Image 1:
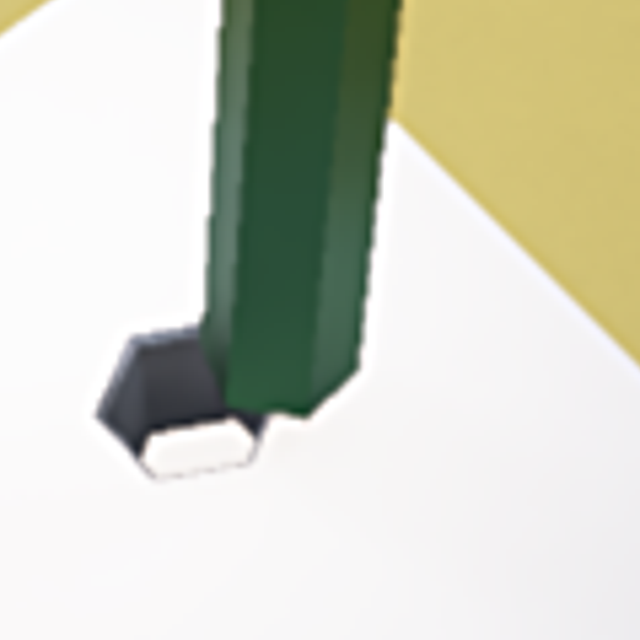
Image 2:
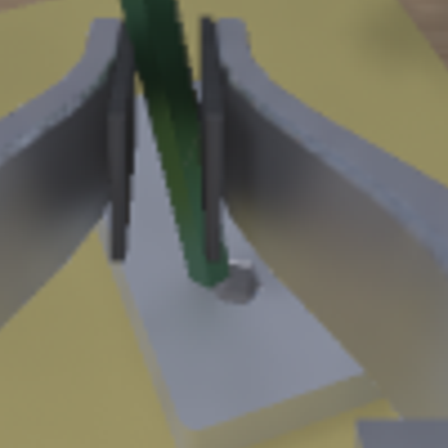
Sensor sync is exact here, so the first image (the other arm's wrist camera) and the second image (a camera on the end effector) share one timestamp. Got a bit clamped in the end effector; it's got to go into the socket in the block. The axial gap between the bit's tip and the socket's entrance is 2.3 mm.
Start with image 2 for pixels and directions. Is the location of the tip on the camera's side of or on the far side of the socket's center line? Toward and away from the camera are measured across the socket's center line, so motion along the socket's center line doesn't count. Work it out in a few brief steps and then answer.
Image 2: tip at (209, 269), socket at (235, 282)
Image 1: tip at (279, 362), socket at (189, 398)
Let g be the gap along the axis, d the offset away from image 2's camera, and s the offset to the right in image 2
s ≈ -4.5 mm
In image 2 it looks 1.7 mm out along the axis: 0.54 g + 0.84 d + 0.02 s = 1.7
In image 1 it looks 1.0 mm out along the axis: 0.5 g - 0.86 d - 0.09 s = 1.0
Solving: g = 2.3 mm, d = 0.6 mm
=> far side
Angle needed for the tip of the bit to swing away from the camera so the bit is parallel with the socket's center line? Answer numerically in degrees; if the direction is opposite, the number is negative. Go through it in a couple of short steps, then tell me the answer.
Tip at (209, 269)
50 mm back along its center line: (168, 86)
If it were straight, that would be at (218, 71)
The difference has a component of 15.8 px towards the camera
At about 5.25 px/mm, that's 15.8 / 5.25 = 3.0 mm
Its upper end leans asin(3.0 / 50) = 3° that way, so its tip points away from the camera
=> -3
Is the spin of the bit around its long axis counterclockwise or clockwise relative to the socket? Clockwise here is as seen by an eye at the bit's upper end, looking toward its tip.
clockwise
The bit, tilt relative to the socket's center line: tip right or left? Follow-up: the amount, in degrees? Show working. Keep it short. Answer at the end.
Tip at (209, 269)
50 mm back along its center line: (168, 86)
If it were straight, that would be at (218, 71)
The difference has a component of 48.2 px left
At about 7.03 px/mm, that's 48.2 / 7.03 = 6.9 mm
Its upper end leans asin(6.9 / 50) = 8° that way, so its tip points right
=> 8 degrees right
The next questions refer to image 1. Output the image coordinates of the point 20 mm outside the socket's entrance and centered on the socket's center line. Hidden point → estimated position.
(150, 175)
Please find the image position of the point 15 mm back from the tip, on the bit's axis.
(295, 168)
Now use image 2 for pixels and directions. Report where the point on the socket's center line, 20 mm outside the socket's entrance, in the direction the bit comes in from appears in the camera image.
(240, 212)
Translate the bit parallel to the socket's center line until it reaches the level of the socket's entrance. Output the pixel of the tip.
(209, 277)
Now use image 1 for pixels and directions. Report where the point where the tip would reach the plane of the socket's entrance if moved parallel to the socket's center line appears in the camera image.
(282, 385)
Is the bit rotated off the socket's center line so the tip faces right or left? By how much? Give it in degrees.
7 degrees left
